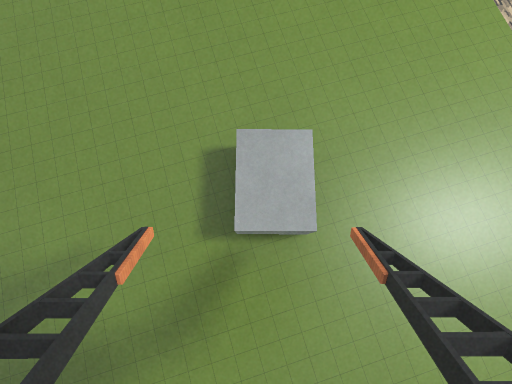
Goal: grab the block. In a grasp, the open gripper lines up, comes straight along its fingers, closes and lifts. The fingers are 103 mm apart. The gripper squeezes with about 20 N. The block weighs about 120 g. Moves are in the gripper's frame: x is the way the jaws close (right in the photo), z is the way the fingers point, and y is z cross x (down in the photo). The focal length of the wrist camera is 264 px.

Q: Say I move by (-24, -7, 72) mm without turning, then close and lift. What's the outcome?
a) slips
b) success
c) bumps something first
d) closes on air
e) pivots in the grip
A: c

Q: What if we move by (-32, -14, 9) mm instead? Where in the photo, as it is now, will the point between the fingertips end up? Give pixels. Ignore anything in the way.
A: (192, 199)

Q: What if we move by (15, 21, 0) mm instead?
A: (280, 264)

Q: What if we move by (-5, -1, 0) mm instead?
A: (242, 229)

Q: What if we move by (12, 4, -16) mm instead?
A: (277, 257)

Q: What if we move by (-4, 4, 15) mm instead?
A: (245, 223)

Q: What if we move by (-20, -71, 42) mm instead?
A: (216, 85)

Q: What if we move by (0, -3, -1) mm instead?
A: (252, 227)

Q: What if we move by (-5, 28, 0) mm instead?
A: (244, 274)
